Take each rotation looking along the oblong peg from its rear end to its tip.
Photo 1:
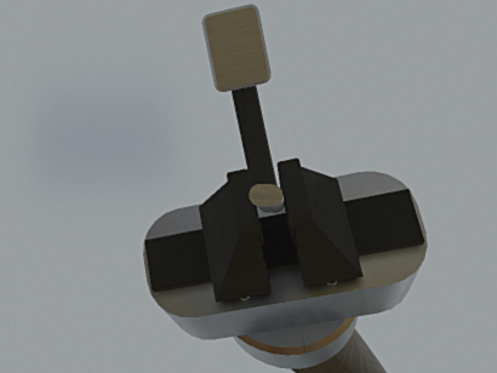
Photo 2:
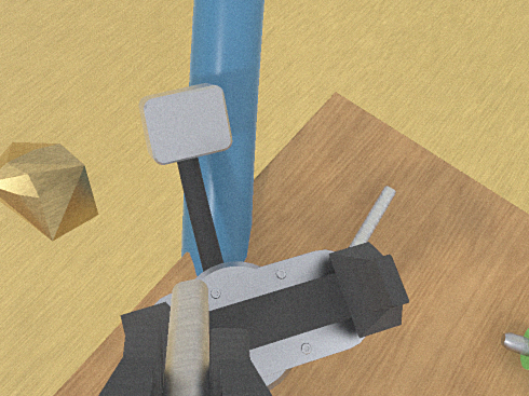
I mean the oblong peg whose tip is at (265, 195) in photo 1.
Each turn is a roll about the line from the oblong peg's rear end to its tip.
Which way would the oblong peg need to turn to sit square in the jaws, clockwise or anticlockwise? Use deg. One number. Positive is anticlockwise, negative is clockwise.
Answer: -14.6
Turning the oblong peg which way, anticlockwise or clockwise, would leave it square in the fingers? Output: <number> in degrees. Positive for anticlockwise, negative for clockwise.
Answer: -14.6
